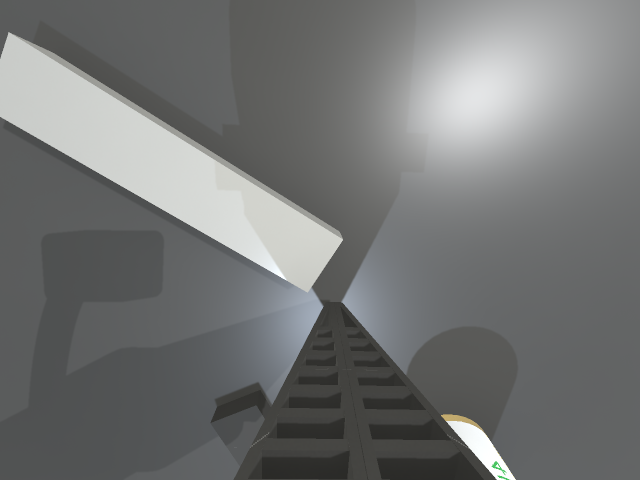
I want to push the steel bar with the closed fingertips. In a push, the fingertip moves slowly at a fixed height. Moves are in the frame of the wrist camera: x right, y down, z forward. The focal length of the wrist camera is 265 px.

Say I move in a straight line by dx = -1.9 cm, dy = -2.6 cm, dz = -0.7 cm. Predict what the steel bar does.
It slides along with almost no turn.

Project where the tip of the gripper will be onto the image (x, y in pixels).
[298, 268]

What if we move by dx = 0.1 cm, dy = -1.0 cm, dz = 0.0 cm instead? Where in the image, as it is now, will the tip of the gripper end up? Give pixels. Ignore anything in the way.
[335, 296]

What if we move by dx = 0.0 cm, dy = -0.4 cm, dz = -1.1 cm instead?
[334, 311]

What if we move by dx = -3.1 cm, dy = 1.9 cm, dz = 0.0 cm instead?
[279, 347]
